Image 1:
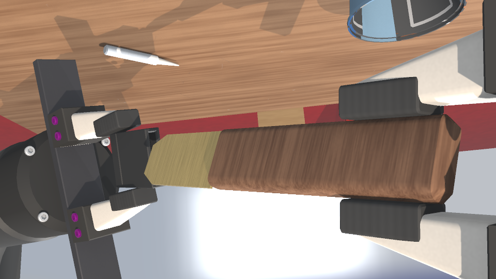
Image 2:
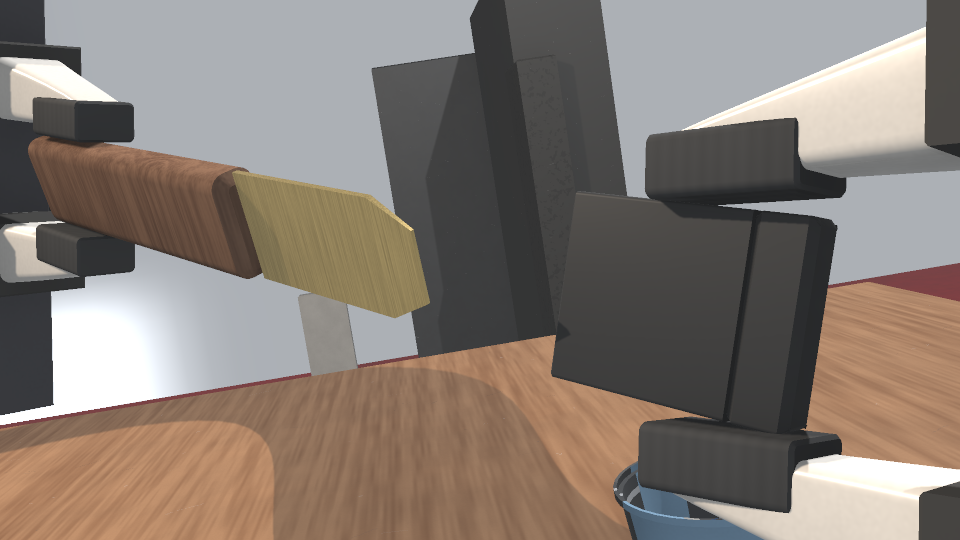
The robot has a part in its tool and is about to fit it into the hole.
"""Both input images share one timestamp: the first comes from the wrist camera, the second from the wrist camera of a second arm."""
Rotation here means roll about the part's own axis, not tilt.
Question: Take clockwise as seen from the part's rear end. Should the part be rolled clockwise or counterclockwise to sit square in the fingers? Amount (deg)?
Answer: Counterclockwise, 20 deg
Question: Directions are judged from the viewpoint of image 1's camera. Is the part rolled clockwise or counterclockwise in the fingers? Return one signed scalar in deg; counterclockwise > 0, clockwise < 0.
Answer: -20
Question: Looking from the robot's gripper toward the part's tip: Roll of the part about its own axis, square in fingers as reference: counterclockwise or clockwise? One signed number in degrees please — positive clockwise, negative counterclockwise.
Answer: 20
